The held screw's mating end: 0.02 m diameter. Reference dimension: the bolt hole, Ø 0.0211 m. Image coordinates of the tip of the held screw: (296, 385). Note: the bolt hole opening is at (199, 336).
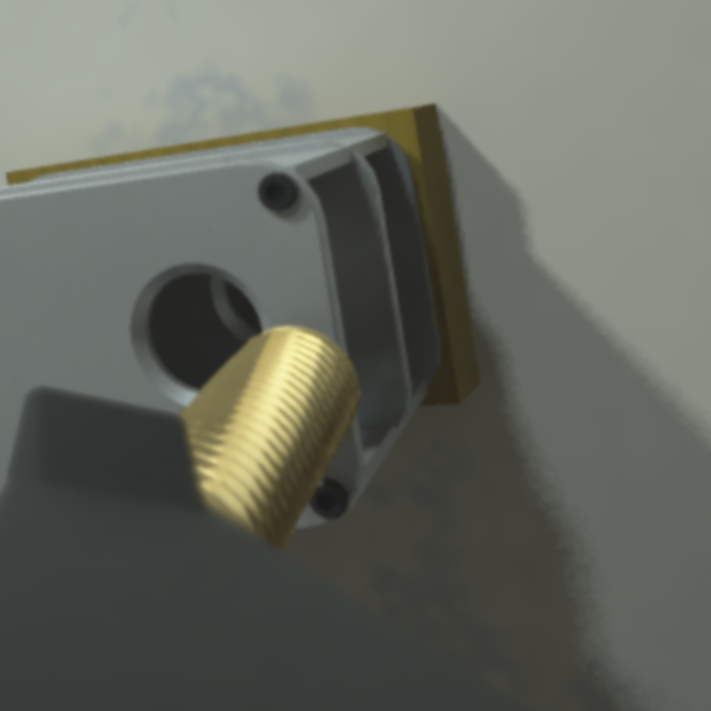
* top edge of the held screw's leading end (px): (298, 329)
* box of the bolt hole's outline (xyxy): [141, 275, 260, 397]
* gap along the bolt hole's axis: 6.9 mm
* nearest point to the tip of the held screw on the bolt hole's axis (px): (184, 346)
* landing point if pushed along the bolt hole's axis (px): (308, 374)
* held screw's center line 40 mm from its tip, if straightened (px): (208, 470)
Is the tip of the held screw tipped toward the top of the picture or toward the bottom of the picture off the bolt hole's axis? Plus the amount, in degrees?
up, 1.0 degrees
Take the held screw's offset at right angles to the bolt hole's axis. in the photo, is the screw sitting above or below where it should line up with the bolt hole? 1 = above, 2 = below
2
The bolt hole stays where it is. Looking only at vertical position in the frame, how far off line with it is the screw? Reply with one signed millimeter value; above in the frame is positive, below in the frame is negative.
-3.7 mm
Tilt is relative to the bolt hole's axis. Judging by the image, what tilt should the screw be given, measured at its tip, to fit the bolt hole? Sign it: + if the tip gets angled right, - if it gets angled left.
3.4°
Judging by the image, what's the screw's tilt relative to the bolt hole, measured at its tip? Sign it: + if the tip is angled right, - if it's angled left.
-3.4°
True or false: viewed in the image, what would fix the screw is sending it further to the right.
False
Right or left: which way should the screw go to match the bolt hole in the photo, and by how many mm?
Left, 18.6 mm
